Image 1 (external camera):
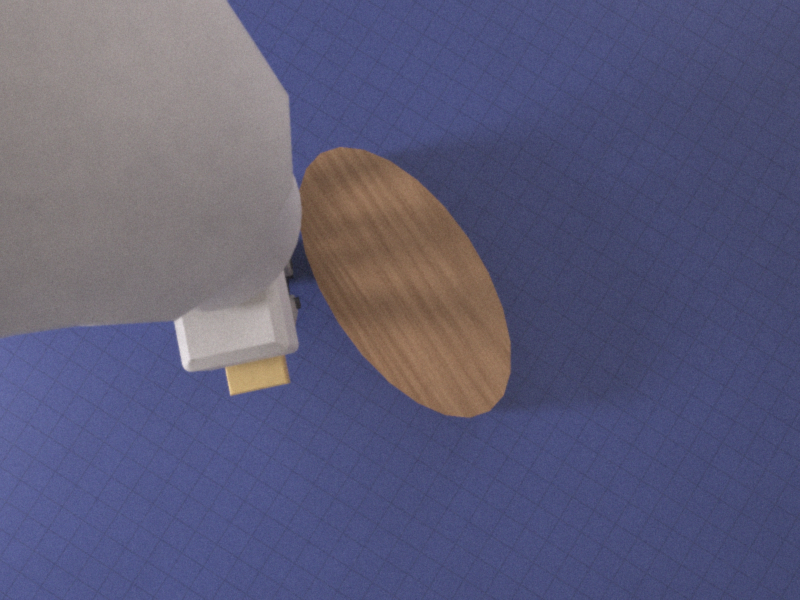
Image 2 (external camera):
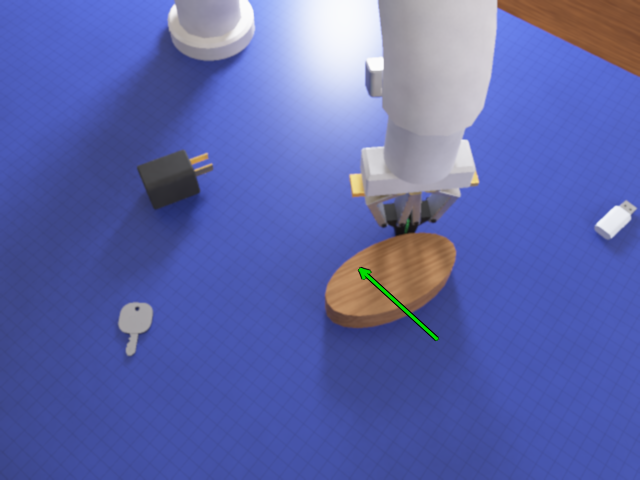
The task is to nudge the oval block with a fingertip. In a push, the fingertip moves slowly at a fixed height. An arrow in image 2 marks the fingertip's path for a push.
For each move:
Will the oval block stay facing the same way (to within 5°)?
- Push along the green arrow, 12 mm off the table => No
